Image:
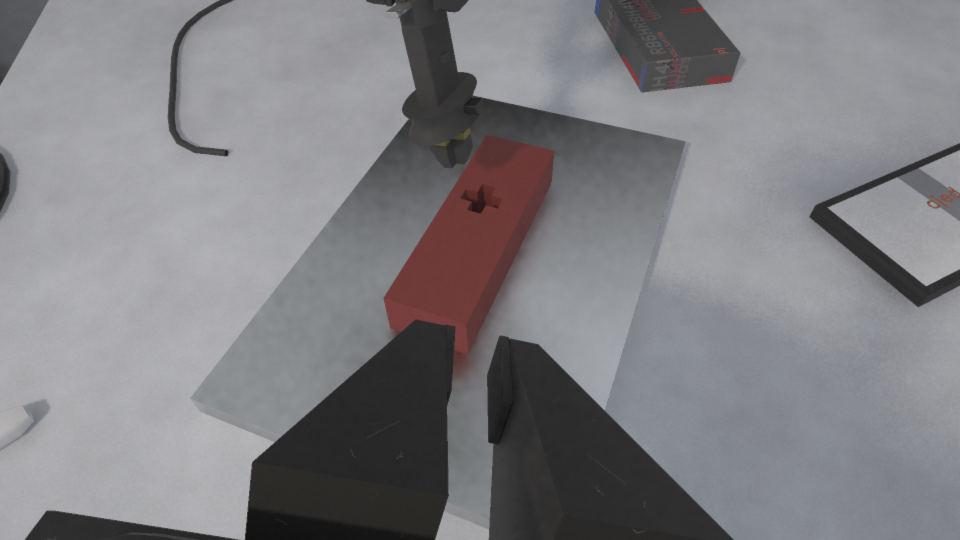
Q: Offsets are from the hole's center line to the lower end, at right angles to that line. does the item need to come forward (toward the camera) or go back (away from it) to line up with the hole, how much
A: back, 3.1 mm
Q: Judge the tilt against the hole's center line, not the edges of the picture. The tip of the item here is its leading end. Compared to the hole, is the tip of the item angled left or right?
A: Right.
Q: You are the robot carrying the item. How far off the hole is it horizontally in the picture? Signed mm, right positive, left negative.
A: -10.5 mm
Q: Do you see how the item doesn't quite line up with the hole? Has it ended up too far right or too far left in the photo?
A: It's ended up too far left.
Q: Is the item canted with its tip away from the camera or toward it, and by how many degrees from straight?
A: Tip toward the camera, 10°
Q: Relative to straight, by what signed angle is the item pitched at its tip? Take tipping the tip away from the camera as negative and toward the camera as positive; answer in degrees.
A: +10°
